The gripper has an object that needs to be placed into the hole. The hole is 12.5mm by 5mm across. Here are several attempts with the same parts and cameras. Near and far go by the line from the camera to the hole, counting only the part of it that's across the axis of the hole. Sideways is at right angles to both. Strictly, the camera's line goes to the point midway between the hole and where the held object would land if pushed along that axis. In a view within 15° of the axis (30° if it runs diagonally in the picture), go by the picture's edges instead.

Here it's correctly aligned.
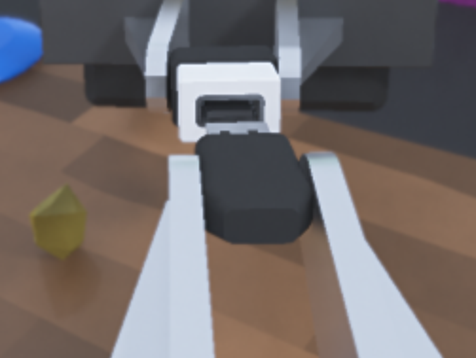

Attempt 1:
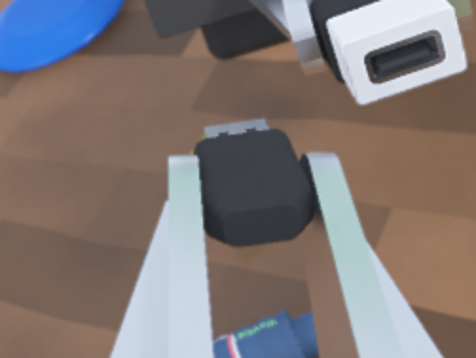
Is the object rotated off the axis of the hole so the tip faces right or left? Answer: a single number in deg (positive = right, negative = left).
-3

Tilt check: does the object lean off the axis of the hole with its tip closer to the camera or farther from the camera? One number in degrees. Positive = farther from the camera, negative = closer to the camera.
+8

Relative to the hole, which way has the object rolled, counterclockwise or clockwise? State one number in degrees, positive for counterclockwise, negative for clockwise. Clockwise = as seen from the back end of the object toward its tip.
-12

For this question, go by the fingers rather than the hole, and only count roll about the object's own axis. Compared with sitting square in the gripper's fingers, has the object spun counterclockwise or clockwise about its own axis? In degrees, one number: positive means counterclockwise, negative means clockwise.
+7

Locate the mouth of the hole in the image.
(404, 57)

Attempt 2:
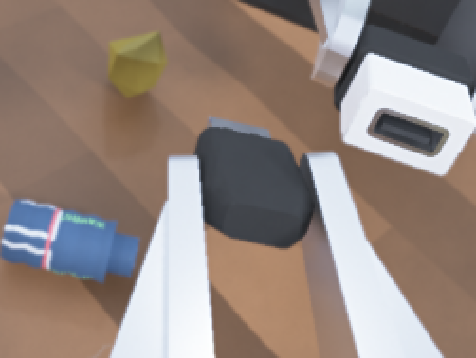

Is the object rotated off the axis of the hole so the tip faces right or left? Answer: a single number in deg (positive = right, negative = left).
-11

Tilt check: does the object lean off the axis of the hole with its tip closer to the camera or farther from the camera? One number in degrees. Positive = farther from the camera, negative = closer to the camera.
+14

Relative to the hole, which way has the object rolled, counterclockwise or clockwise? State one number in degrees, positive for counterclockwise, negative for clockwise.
+4

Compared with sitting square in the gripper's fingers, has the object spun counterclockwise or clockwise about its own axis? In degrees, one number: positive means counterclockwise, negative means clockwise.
-14

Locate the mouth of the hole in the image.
(407, 132)

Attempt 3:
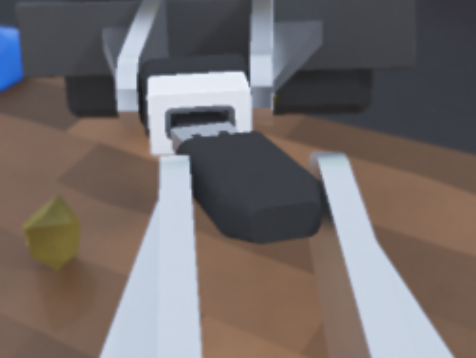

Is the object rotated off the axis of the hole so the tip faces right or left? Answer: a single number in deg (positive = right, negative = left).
-15

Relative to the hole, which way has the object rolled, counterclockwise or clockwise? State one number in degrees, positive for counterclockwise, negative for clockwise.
-2

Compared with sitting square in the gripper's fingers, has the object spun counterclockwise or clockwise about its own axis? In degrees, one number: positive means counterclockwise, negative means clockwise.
0

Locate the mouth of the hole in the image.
(200, 122)

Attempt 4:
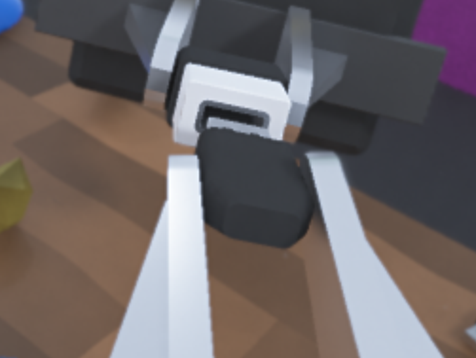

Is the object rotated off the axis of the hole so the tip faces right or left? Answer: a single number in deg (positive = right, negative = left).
0

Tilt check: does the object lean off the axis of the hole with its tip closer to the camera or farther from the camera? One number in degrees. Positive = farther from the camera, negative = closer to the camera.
0

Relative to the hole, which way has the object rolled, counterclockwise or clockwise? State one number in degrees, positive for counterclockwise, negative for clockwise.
0

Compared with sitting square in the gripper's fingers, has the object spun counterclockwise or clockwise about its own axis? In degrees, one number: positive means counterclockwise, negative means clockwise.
-14

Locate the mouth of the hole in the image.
(232, 122)

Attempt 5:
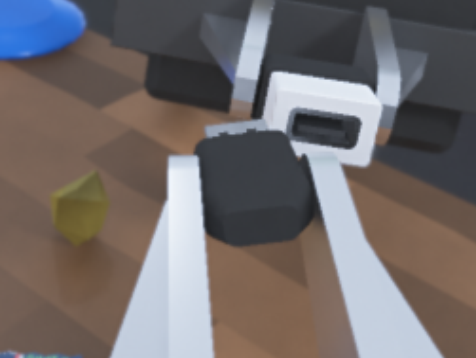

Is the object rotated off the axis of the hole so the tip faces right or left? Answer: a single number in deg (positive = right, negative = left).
-3

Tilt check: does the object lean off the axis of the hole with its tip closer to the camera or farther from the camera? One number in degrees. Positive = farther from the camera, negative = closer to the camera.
-1

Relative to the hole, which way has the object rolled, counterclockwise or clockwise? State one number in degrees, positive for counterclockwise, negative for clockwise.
+16

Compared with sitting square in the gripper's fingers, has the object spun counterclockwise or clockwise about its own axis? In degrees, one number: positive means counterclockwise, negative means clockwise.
+6

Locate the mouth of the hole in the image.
(323, 128)

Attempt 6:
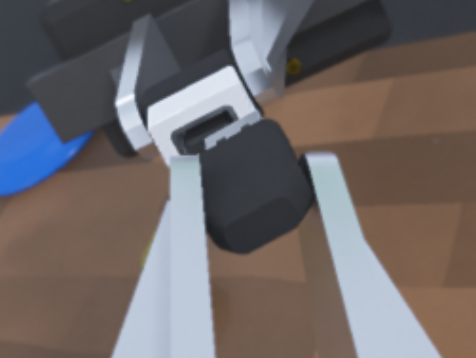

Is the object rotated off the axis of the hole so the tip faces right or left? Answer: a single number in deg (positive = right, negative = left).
0

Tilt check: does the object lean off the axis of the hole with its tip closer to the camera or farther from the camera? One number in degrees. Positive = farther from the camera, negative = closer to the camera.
0

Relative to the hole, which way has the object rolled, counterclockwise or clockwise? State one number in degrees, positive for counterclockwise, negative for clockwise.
+3

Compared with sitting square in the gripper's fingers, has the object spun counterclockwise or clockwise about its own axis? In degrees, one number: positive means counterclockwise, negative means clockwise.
+30

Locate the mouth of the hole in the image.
(206, 132)

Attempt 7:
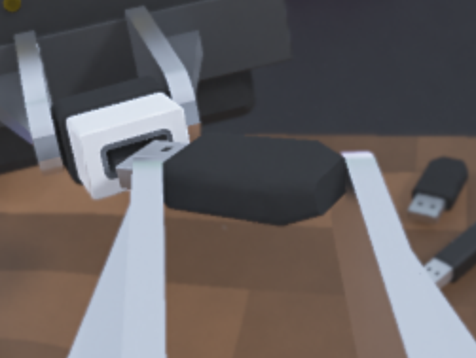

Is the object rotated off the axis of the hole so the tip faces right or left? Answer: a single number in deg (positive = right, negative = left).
-33

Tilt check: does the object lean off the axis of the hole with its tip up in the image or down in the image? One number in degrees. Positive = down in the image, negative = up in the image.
+7

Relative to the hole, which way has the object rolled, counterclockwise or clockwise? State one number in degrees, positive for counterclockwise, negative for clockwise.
+2

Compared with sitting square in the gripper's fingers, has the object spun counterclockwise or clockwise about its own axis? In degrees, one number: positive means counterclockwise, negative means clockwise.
+18

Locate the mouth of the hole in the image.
(138, 153)
